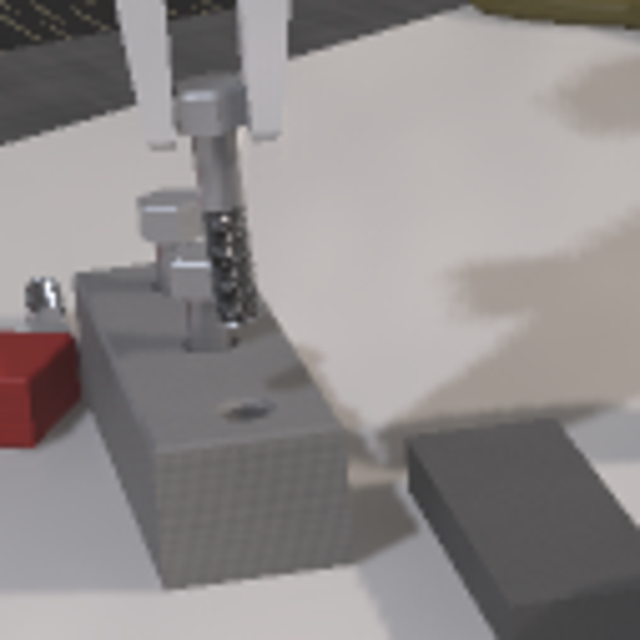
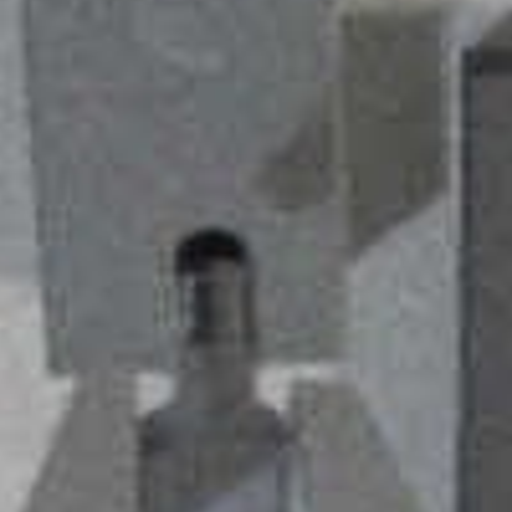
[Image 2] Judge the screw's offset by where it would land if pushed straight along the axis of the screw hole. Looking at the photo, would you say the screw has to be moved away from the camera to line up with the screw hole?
Yes
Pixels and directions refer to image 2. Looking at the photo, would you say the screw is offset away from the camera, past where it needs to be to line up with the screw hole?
No
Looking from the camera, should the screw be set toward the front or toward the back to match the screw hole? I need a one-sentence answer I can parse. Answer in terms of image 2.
It should be set toward the back.
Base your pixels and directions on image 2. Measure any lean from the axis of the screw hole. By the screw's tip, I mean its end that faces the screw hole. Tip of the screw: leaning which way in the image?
Right
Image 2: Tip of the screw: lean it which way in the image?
Left
